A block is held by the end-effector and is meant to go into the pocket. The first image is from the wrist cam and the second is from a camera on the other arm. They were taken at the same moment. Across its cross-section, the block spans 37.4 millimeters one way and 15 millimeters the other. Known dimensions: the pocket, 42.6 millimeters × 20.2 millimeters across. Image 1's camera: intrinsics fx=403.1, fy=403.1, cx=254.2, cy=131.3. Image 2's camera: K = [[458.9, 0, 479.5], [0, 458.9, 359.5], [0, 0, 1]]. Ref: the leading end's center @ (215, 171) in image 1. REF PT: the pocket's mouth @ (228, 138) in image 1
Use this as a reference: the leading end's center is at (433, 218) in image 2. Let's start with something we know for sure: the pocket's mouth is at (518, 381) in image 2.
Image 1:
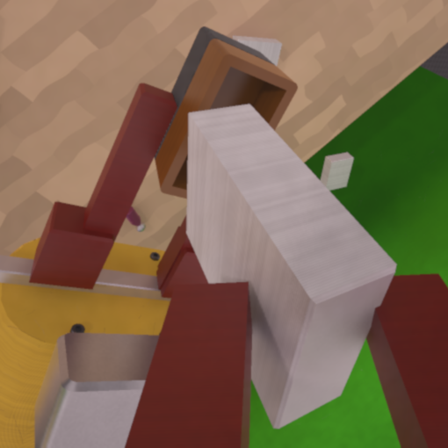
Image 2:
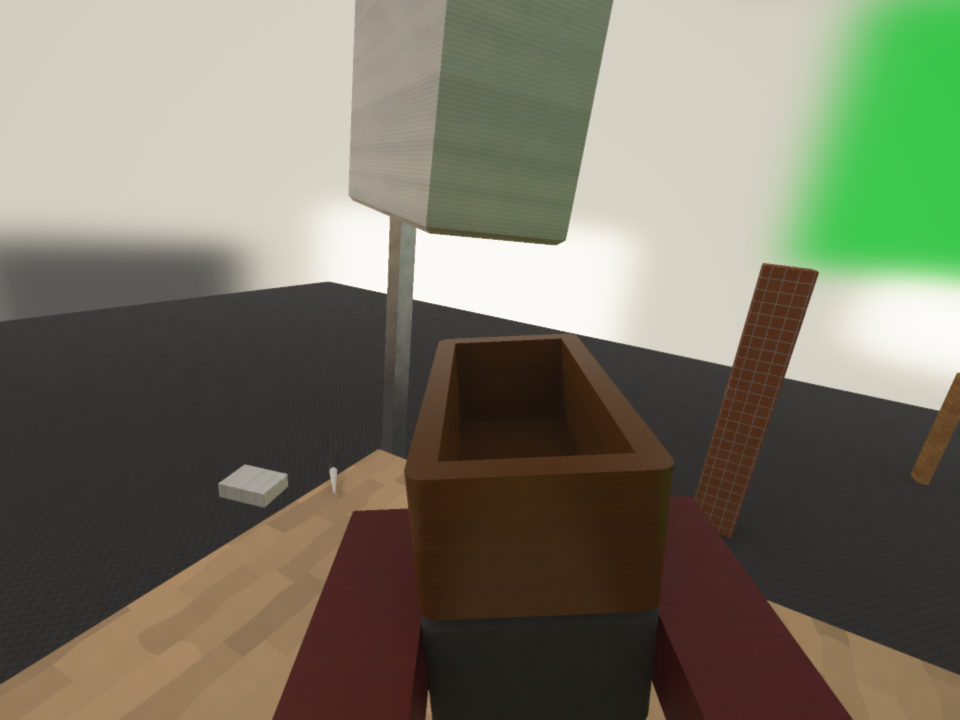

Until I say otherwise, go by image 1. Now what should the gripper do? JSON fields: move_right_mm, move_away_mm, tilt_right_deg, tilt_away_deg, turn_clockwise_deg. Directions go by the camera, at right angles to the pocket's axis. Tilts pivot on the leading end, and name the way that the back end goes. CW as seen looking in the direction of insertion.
{"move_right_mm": 7.4, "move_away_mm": 7.4, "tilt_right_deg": -6, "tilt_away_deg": -9, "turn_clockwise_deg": 25}
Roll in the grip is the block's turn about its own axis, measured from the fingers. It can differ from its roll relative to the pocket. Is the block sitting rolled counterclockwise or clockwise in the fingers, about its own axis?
clockwise
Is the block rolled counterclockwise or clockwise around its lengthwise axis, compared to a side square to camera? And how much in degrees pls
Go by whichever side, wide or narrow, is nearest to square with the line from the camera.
27° clockwise
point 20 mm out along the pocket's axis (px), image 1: (247, 172)
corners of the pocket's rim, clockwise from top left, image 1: (230, 66), (286, 90), (227, 200), (171, 186)
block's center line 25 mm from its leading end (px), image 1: (259, 242)
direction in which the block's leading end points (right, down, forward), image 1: [-0.44, -0.52, 0.73]
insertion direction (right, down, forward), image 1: [-0.31, -0.45, 0.84]
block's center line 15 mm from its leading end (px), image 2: (447, 86)
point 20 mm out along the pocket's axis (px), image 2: (515, 240)
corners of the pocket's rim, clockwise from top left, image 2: (455, 343), (561, 338), (635, 452), (437, 461)
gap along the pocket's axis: 23 mm
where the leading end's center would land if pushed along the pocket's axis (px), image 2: (446, 386)
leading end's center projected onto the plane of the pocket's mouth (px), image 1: (197, 130)
